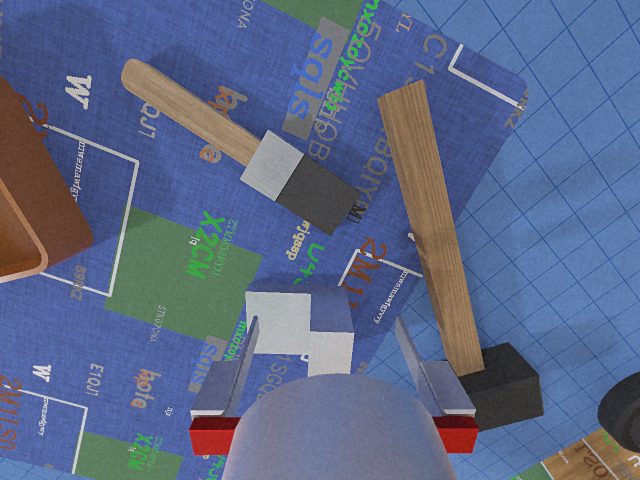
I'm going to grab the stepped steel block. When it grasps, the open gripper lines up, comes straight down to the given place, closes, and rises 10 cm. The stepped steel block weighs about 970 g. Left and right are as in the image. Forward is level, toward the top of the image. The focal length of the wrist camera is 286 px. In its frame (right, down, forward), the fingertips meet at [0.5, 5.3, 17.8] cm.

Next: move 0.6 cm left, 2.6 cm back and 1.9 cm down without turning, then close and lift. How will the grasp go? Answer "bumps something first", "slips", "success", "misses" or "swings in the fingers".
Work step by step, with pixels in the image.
Open fingertips: [257, 338] and [376, 338]
Their height above the table: 3.2 cm
Way in: clear.
The fingers overlap it by 2.5 cm from their tips.
Width at the pads: 2.6 cm
Once gripped, the pads press on it head-on.
Weight: about 970 g
Center of mass: [312, 333], 1.2 cm horizontally from the middle of where it's gripped
The pads can hold that.
Answer: success

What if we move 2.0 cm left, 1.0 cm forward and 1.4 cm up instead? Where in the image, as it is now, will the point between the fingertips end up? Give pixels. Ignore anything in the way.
[292, 325]

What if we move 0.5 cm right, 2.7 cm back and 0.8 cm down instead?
[333, 350]

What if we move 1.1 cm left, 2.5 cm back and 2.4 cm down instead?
[311, 333]

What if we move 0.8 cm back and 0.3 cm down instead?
[327, 332]
